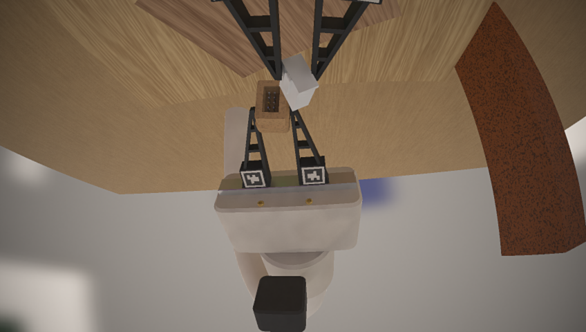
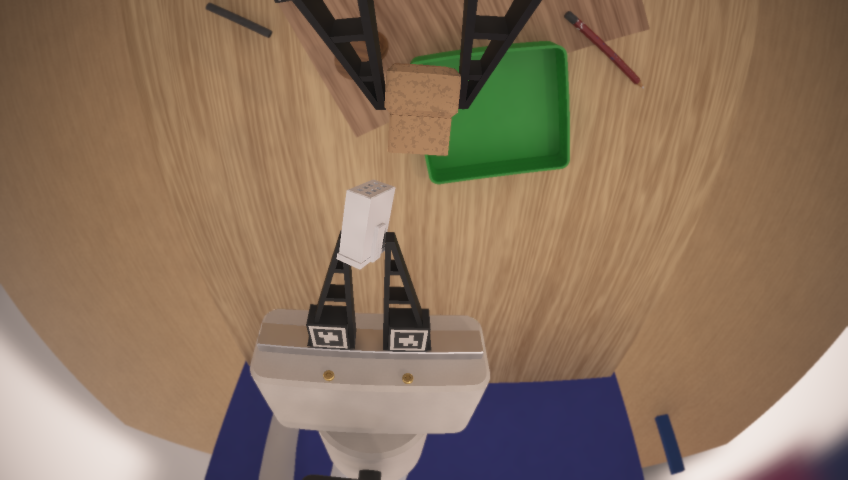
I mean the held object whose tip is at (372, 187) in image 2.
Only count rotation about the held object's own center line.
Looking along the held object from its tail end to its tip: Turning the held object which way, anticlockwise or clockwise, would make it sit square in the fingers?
clockwise
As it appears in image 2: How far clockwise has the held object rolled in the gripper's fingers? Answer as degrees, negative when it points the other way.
28
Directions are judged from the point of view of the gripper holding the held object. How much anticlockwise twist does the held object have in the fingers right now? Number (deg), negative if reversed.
28
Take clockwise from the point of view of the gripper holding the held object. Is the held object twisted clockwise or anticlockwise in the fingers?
anticlockwise
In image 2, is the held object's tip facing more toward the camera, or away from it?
toward
